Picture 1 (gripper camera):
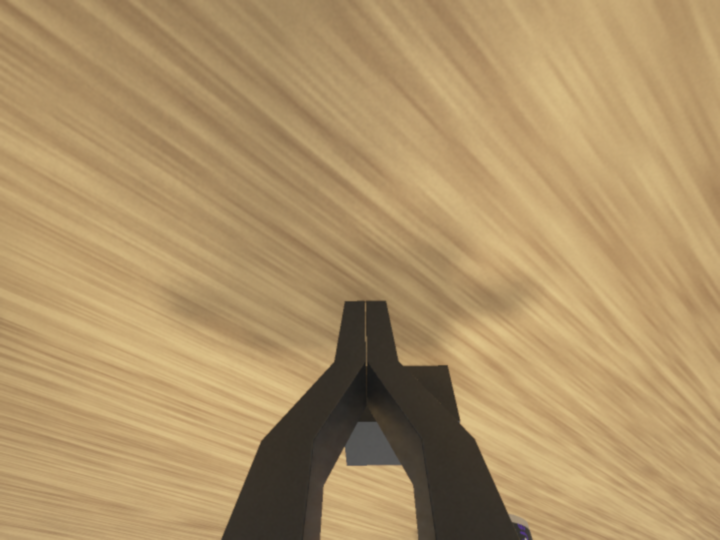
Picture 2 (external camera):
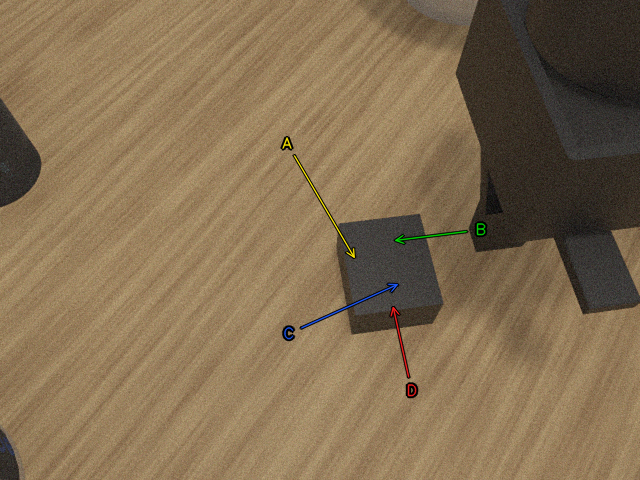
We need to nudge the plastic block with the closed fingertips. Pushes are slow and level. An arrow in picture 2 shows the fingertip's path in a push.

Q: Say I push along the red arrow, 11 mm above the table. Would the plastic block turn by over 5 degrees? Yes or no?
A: No
